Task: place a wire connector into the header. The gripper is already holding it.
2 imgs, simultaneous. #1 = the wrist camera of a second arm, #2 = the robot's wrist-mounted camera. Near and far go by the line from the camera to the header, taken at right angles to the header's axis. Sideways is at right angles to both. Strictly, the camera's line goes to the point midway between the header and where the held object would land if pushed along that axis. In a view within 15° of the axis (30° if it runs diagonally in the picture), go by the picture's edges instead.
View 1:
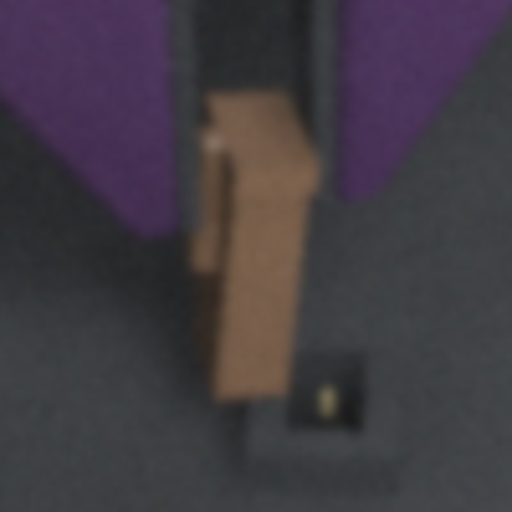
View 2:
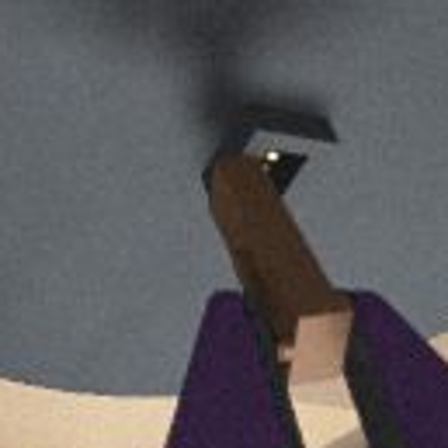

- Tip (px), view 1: (238, 367)
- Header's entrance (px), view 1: (327, 390)
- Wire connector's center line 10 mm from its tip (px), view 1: (251, 233)
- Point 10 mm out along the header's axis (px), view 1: (330, 270)
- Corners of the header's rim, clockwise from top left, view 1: (291, 349), (367, 351), (363, 431), (285, 429)
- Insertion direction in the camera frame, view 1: [0.07, 0.65, 0.76]
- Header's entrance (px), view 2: (274, 174)
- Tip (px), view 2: (231, 180)
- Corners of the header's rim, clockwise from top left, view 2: (268, 148), (310, 155), (280, 200), (238, 193)
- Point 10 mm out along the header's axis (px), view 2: (312, 271)
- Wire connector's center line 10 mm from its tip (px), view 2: (278, 270)
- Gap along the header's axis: 1.6 mm
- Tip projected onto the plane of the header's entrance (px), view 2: (226, 165)
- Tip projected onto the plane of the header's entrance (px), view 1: (238, 386)

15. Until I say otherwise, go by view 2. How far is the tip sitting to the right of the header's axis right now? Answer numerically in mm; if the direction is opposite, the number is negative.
-4.4

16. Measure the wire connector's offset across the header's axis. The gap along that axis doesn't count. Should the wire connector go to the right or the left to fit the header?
It should go to the right.

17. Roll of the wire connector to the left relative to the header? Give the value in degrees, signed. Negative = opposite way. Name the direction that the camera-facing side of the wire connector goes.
+16

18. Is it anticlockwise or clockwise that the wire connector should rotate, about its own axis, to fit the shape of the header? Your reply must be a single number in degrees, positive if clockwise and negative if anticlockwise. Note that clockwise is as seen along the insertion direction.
+16

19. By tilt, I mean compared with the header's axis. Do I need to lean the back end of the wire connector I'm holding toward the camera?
No.

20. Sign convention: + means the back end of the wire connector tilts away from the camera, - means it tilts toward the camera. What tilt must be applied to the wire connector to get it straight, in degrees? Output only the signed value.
+4

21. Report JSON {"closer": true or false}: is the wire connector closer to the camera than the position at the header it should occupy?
{"closer": true}

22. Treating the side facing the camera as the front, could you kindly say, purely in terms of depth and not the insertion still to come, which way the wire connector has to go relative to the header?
Toward the back
